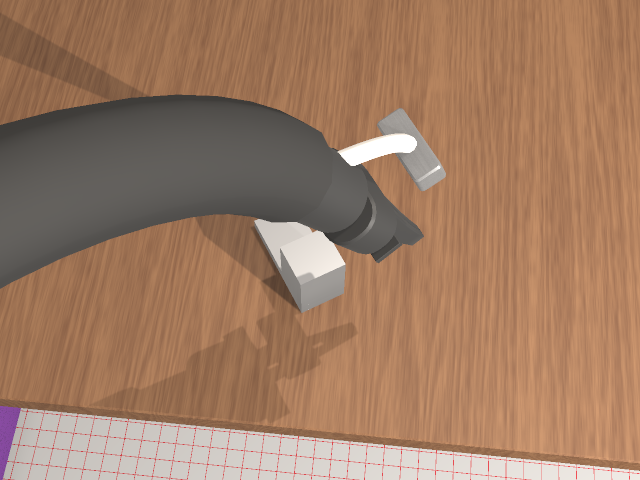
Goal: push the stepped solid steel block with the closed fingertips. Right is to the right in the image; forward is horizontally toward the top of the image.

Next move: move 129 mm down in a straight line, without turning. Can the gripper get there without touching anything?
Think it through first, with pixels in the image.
Path of the gripper's tip: (414, 235) to (402, 295)
Height above the table: 171 mm to 42 mm
Nothing is in the way.
Answer: Yes
